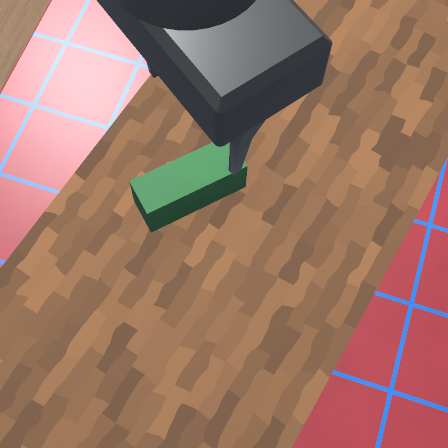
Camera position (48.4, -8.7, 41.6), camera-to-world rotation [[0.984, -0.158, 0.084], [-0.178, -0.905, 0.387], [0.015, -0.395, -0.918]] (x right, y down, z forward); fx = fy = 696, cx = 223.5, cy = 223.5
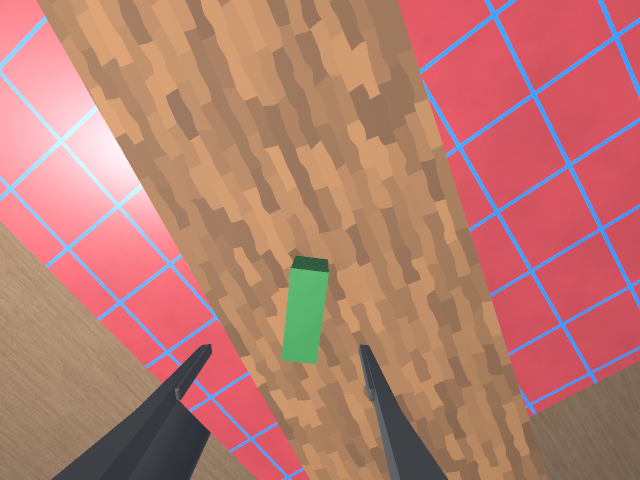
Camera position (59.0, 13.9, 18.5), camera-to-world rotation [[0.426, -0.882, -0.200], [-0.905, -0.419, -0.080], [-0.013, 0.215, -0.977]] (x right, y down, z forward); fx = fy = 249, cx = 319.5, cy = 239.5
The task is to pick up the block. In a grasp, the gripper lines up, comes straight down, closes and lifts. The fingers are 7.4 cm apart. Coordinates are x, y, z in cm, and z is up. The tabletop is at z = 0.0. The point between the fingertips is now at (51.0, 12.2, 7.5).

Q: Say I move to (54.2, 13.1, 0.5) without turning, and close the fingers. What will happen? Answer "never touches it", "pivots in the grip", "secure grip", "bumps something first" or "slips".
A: never touches it
